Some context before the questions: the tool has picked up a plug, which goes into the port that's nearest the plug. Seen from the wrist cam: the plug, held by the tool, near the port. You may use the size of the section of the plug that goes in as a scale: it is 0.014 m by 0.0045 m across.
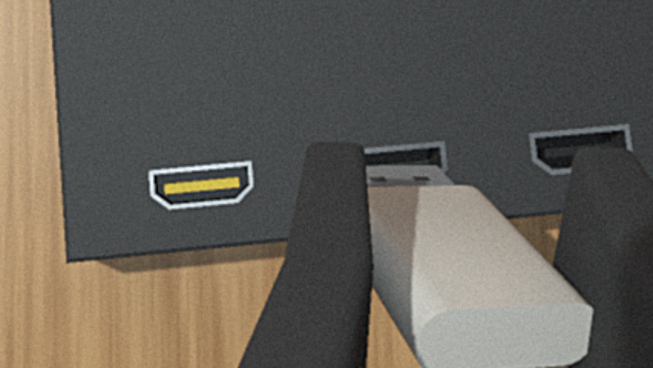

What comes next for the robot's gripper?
Swing the plug's tail end 10 deg left and 25 deg up in the image, pivoting on its tip. Roll it 7 deg counterclockwise, as seen from its tail end. Move the plug 4.2 mm right and 1.5 mm up in the image. Then slide it straight in.
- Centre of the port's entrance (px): [395, 167]
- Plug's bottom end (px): [386, 180]
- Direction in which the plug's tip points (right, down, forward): [-0.23, -0.31, 0.92]
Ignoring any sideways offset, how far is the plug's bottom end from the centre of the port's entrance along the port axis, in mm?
Can't tell exactly when looking along the axis: roughly 6 to 21 mm. A look from the side would settle it.
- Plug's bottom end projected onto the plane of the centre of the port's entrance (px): [368, 177]
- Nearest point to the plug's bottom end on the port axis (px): [415, 168]
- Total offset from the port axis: 4.4 mm
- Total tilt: 27 deg
